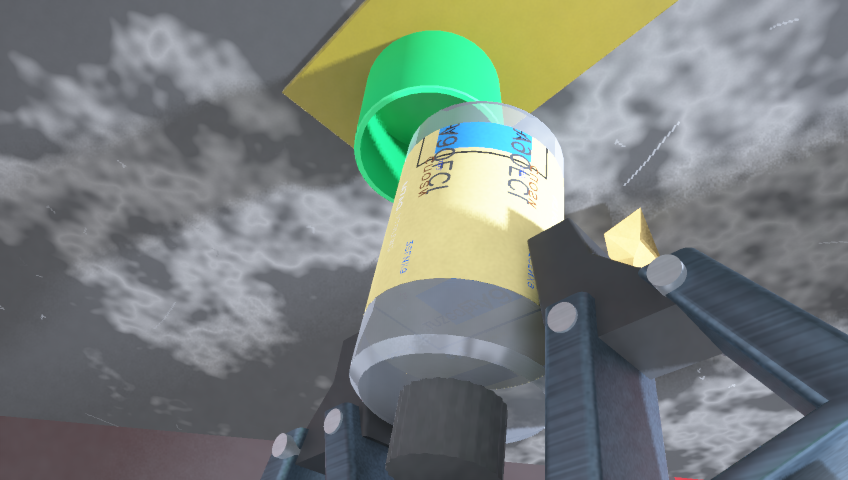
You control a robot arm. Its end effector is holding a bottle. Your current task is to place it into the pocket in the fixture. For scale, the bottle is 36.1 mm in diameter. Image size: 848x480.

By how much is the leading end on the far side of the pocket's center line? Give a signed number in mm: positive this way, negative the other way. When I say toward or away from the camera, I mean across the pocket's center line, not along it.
-11
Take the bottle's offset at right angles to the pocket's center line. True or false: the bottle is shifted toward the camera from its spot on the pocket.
True
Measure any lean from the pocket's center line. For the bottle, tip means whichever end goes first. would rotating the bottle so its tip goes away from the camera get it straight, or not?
yes
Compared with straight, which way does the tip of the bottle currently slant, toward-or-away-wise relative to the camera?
Toward the camera
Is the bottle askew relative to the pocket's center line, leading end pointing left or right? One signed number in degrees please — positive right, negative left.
+7
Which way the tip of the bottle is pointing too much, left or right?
It points too much to the right.
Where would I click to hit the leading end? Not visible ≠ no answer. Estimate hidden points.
[484, 160]
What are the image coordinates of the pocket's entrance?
[429, 155]
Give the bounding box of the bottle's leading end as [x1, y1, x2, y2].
[417, 103, 554, 209]
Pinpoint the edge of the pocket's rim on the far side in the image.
[432, 208]
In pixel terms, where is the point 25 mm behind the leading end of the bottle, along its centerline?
[474, 239]
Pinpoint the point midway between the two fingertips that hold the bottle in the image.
[468, 305]
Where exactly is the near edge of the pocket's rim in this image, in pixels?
[427, 92]
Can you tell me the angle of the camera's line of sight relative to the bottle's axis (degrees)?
41
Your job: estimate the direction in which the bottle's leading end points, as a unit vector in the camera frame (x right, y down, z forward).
[0.16, -0.74, 0.65]
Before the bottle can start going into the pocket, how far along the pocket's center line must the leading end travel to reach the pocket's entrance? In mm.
18 mm
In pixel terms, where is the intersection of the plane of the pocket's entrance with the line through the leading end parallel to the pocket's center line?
[481, 120]
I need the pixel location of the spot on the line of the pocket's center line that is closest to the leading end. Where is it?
[427, 196]
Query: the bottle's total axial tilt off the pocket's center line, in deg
8
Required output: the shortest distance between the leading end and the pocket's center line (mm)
17
